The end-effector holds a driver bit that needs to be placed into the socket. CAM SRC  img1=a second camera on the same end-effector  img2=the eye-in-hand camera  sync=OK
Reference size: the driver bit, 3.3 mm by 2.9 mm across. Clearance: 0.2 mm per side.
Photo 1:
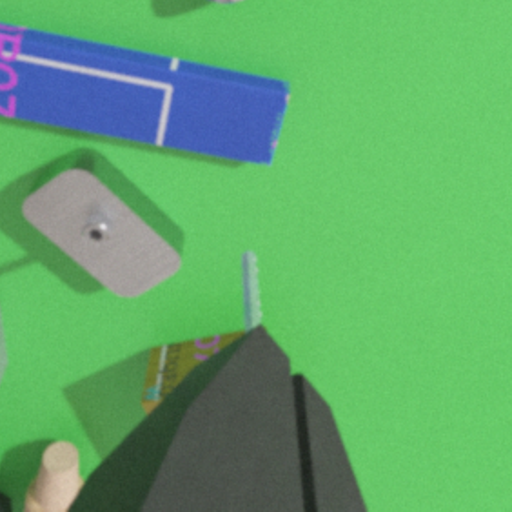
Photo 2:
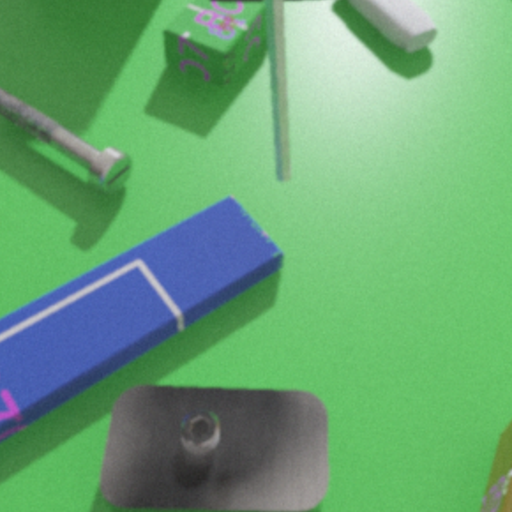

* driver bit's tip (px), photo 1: (248, 257)
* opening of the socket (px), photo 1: (95, 234)
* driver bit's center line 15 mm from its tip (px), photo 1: (251, 297)
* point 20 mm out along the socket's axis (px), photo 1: (76, 293)
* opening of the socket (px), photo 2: (200, 426)
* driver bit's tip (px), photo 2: (283, 178)
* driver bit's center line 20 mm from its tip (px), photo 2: (279, 92)
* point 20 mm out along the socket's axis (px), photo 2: (197, 380)
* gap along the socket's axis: 24.7 mm
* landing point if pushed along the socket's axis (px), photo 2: (276, 249)
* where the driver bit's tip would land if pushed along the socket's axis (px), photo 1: (252, 186)
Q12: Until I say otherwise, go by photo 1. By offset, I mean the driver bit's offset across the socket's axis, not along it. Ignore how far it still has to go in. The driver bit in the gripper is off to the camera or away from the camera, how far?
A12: To the camera, 22.9 mm.
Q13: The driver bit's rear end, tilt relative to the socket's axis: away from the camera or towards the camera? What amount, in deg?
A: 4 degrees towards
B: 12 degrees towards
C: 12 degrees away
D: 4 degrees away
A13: B
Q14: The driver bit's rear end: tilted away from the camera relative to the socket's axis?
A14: no
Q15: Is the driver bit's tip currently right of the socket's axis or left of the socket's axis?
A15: right
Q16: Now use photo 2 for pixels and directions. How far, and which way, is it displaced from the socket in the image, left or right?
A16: 13.6 mm right
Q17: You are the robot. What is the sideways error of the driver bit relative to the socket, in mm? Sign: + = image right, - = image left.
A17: +13.6 mm
